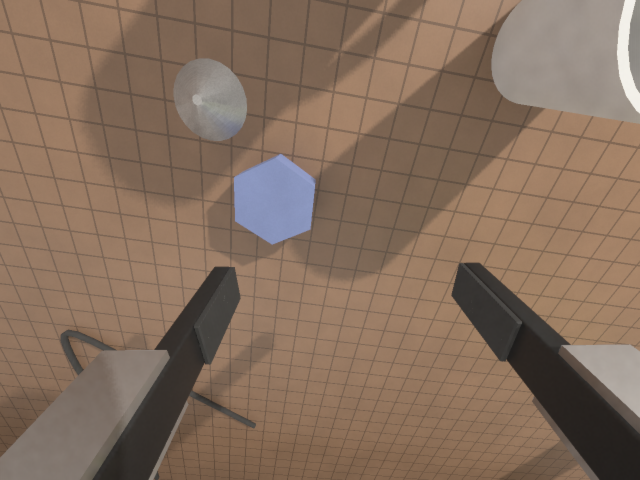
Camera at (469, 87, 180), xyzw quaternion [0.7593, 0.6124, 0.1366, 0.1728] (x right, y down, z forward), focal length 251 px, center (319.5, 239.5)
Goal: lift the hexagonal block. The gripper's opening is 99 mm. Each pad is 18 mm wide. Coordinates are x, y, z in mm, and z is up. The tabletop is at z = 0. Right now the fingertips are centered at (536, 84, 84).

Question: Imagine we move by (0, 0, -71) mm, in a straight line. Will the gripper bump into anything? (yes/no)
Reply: yes

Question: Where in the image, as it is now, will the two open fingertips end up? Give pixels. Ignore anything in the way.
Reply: (267, 224) and (406, 222)

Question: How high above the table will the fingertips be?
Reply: 13 mm
